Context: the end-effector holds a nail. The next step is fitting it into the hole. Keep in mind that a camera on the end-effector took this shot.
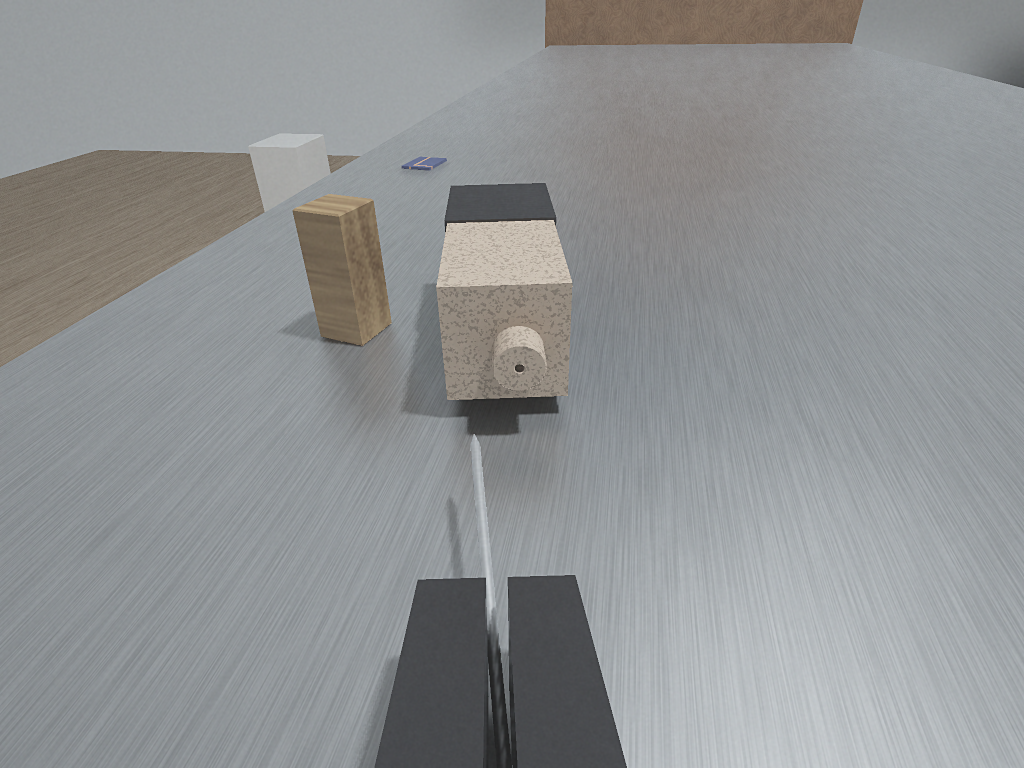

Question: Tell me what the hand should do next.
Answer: Tilt the nail's tail end 4 degrees left and 8 degrees toward the camera, pivoting on its tip. Move the nail 12 mm right and 2 mm toward the camera. Then slide it straight in.
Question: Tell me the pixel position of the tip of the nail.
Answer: (474, 434)
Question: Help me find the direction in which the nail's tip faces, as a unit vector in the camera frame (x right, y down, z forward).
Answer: [-0.11, -0.66, 0.74]
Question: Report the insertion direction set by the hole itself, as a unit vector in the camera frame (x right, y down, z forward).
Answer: [-0.04, -0.55, 0.83]
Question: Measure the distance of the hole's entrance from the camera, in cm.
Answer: 16.3 cm
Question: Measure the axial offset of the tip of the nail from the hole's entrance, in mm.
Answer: 25
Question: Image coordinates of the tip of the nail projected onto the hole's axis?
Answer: (524, 424)
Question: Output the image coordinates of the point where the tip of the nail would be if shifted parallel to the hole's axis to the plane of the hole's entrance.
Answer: (475, 377)
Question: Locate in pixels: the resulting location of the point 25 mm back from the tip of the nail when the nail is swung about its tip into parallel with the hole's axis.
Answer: (472, 509)
